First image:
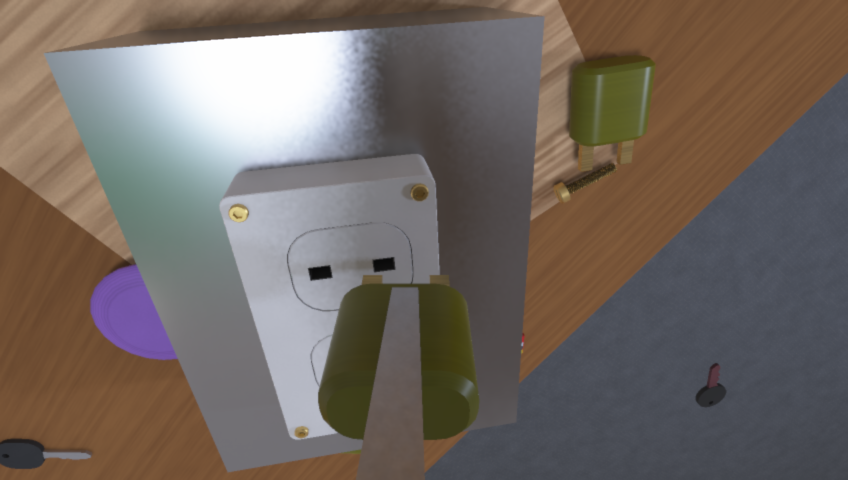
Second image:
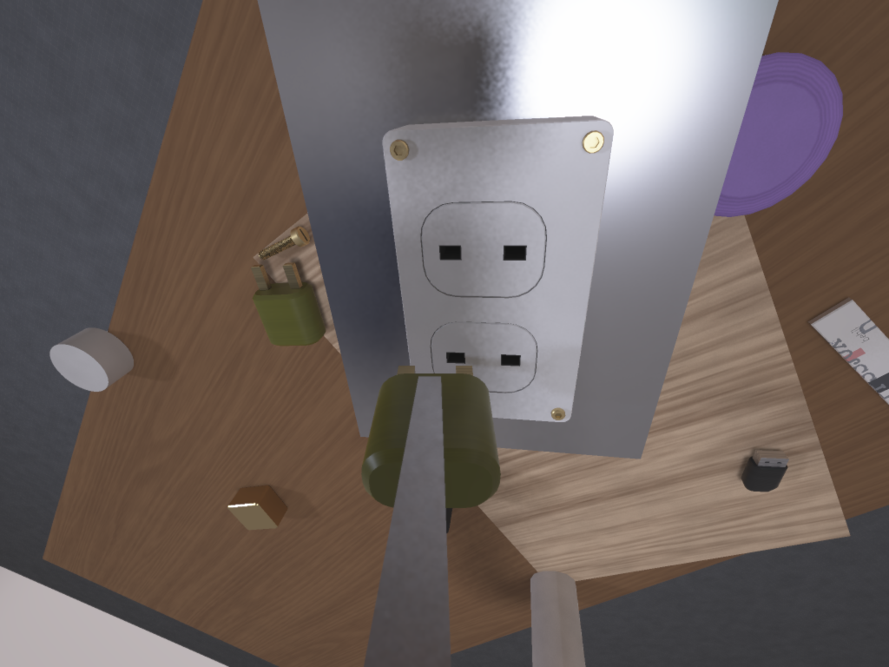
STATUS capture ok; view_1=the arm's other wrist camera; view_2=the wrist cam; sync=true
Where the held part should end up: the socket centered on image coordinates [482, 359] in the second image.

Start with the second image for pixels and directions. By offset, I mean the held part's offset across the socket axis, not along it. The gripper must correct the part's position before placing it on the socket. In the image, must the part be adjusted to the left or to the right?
To the right
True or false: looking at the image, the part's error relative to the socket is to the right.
False
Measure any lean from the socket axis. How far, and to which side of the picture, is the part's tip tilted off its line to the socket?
9° to the left
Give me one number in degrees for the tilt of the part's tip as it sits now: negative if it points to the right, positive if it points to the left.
+9°
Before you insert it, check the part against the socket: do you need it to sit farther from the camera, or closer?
Closer
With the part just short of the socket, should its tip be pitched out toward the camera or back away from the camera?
Out toward the camera
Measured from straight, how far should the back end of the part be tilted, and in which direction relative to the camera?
3°, away from the camera
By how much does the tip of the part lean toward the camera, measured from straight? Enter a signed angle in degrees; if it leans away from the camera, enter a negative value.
-3°
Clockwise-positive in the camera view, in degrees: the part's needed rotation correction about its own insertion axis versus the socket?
-3°
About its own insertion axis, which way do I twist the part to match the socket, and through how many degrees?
Counterclockwise, through 3 degrees.
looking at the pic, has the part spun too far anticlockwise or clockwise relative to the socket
clockwise
